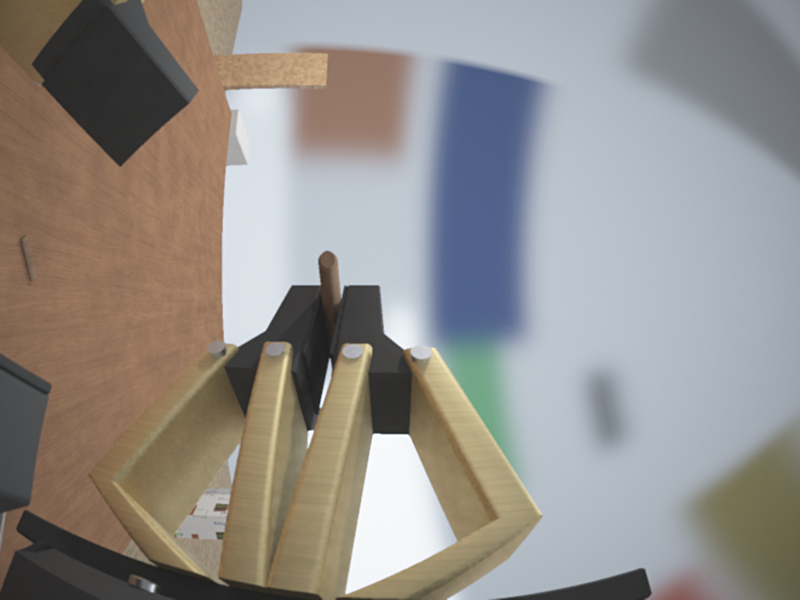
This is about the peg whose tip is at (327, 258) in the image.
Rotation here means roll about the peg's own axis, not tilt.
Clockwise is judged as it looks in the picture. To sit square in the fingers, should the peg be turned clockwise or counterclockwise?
Clockwise
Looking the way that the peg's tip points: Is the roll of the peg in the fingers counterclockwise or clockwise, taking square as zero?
Clockwise
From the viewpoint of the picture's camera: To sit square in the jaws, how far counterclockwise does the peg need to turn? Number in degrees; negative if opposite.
-13
